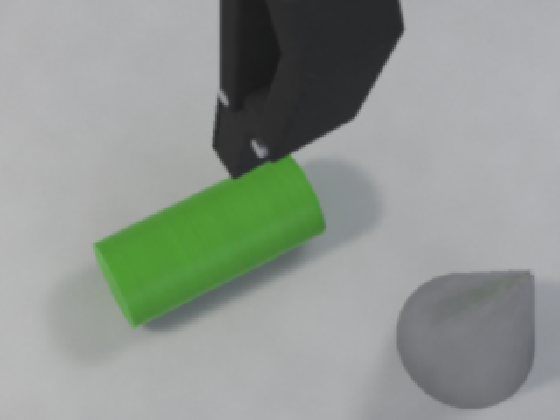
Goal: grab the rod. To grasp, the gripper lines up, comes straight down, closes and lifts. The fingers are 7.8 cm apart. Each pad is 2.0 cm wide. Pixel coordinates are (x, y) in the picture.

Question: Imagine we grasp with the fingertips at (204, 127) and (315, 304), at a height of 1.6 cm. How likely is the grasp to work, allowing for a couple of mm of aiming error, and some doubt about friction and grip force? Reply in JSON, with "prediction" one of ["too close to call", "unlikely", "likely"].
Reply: {"prediction": "likely"}
